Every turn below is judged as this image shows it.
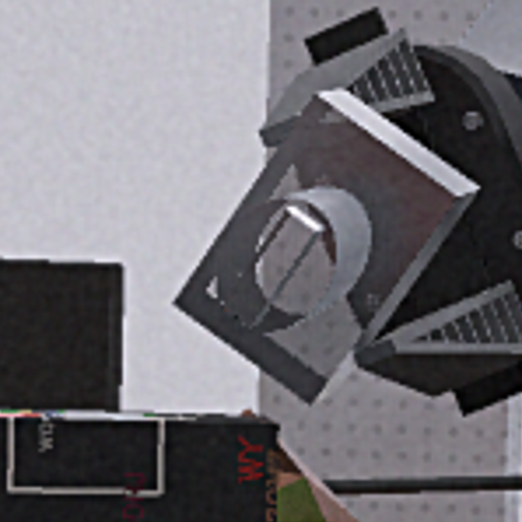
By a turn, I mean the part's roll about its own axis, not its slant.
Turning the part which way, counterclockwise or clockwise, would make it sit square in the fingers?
clockwise

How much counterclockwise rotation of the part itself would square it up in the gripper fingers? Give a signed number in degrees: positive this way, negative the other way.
-31
